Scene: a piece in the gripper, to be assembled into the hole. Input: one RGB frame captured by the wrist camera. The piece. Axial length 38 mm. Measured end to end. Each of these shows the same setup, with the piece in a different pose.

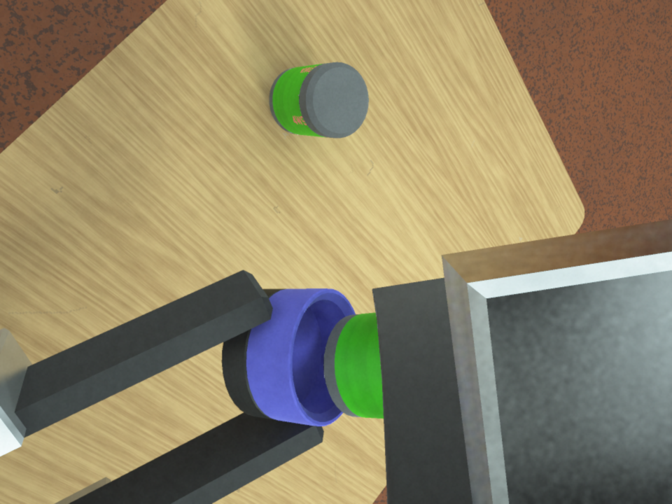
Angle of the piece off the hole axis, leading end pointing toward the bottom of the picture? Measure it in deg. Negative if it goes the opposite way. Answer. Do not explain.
5
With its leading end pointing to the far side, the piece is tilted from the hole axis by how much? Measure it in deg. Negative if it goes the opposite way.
9
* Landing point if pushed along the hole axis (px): [341, 364]

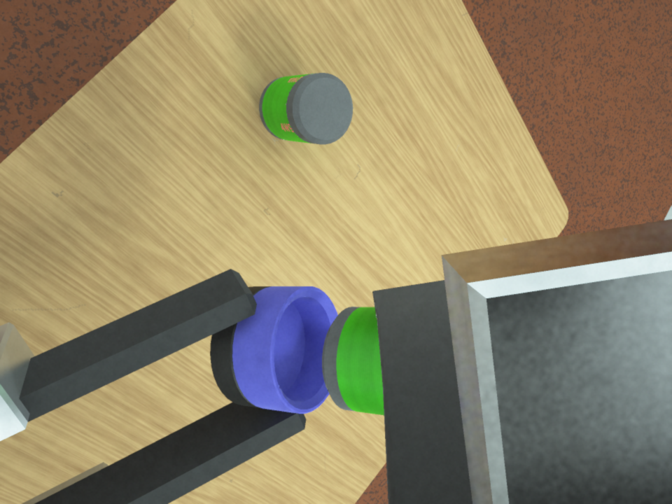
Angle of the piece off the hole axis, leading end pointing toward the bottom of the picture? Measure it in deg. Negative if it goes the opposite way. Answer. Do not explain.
0
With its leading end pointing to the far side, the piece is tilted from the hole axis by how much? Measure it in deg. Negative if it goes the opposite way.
0
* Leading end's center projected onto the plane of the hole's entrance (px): [303, 353]

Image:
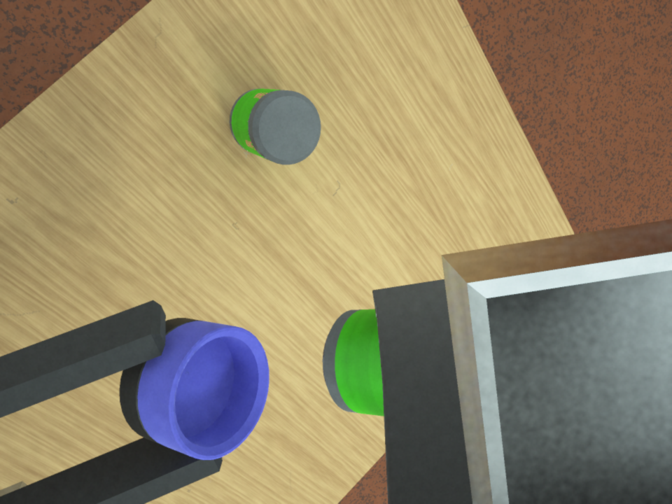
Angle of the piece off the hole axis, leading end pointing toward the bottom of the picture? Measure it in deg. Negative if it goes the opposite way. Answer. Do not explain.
6
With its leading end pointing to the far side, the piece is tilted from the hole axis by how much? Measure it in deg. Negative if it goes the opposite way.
3
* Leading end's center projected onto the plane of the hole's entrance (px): [271, 345]

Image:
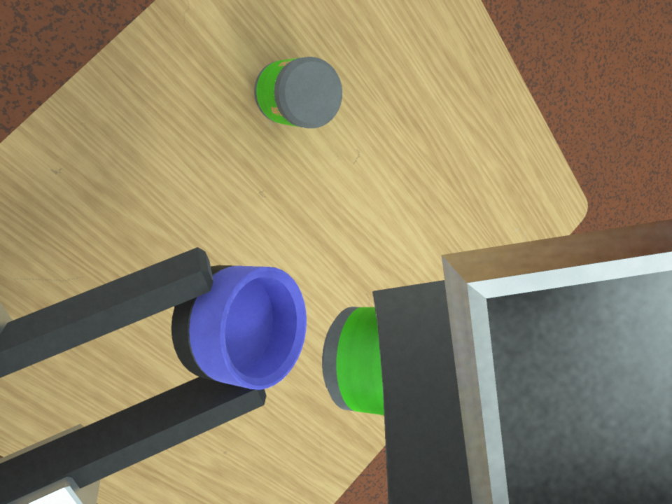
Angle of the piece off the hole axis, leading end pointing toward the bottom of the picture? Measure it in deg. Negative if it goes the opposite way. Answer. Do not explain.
4
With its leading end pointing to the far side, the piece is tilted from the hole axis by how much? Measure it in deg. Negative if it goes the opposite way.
-5
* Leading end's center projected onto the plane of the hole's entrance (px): [271, 345]

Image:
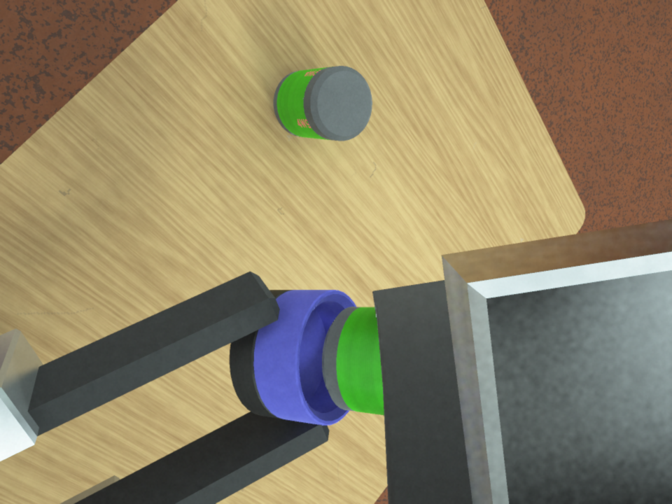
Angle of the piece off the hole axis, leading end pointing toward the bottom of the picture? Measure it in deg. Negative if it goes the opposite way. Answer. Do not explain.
0
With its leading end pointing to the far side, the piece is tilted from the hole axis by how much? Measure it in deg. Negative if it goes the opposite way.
0
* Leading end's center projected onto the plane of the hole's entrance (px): [335, 356]

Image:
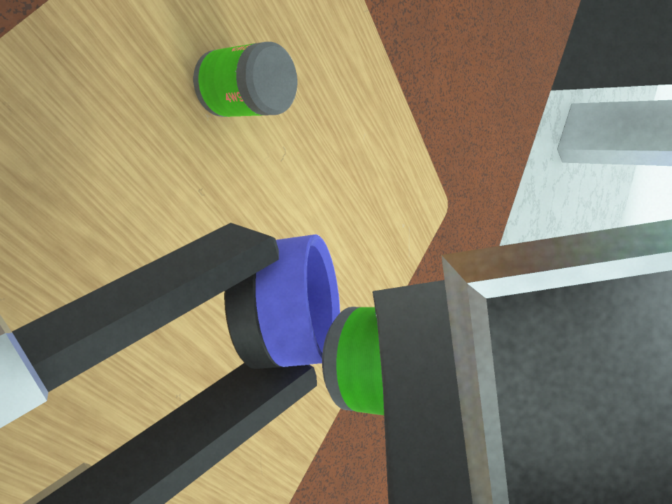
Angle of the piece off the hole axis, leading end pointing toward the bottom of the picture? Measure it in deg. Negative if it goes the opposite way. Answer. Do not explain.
-7
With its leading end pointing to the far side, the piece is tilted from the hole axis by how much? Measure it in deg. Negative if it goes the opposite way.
18
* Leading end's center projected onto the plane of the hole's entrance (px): [327, 358]

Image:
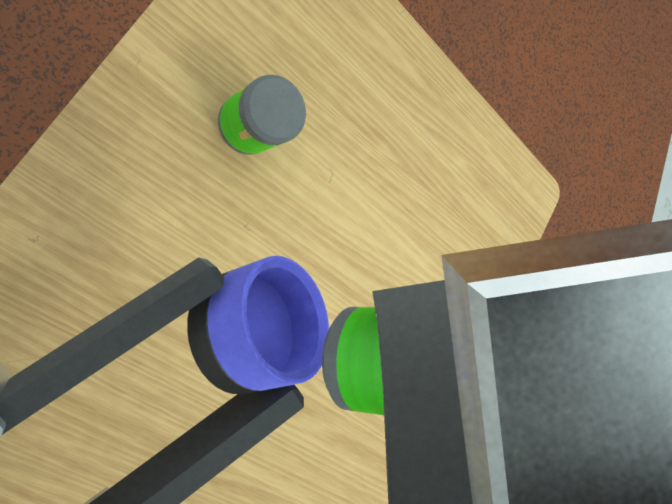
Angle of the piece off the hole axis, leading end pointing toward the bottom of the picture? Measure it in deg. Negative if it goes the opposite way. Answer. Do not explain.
-14
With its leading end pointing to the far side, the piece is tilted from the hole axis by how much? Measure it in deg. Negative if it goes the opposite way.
-2
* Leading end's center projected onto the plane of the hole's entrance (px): [309, 364]

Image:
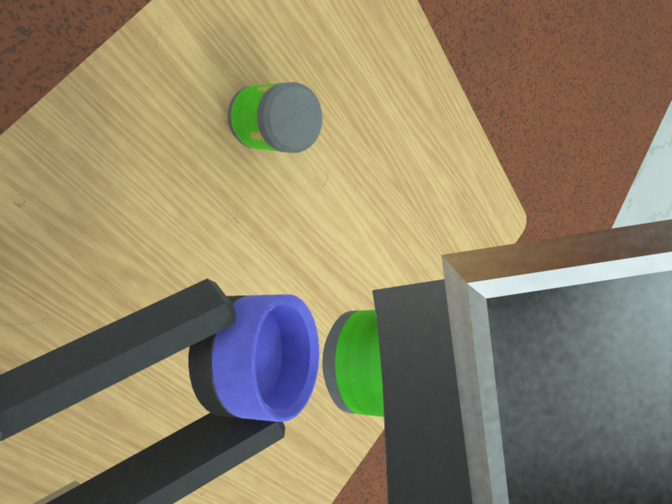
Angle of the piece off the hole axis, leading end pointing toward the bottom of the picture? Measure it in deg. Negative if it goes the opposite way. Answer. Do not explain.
0
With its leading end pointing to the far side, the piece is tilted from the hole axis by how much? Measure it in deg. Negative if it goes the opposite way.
9
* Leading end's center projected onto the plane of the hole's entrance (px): [287, 358]
